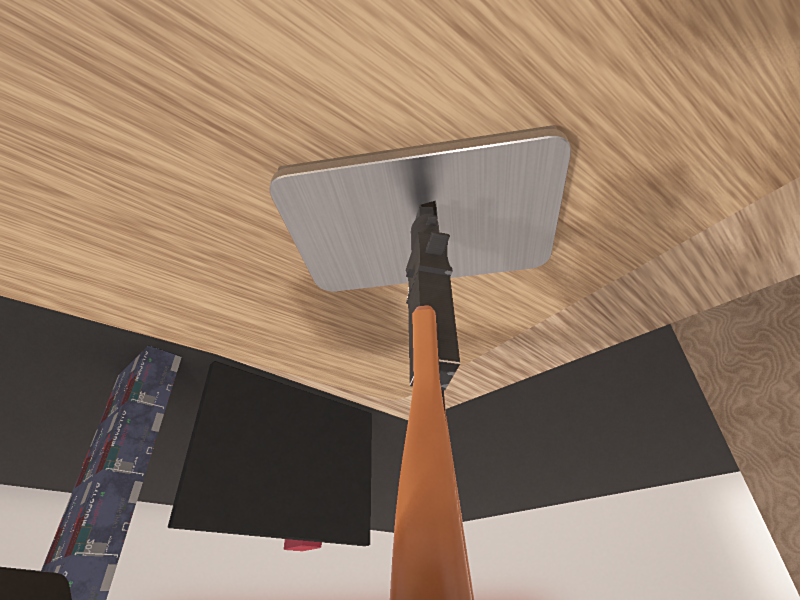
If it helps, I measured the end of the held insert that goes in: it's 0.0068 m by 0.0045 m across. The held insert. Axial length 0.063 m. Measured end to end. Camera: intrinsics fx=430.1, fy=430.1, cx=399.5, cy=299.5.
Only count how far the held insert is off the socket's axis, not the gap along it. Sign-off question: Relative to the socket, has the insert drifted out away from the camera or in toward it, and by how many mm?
Out away from the camera, 1 mm
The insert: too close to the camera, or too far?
Too far
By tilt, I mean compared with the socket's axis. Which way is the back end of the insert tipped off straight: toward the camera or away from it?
The back end is tipped toward the camera.
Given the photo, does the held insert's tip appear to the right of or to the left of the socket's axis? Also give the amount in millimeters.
left, 2 mm
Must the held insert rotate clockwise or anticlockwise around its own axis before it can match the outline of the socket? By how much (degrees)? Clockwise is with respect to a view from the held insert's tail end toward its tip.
anticlockwise, 21.7°
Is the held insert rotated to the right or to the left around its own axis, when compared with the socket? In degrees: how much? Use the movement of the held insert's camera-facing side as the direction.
right, 21.7°
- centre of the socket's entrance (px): (428, 210)
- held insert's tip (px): (423, 213)
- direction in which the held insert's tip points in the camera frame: [0.00, -0.73, 0.68]
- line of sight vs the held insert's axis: 36.0°
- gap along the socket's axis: 1 mm
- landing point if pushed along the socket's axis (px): (423, 212)
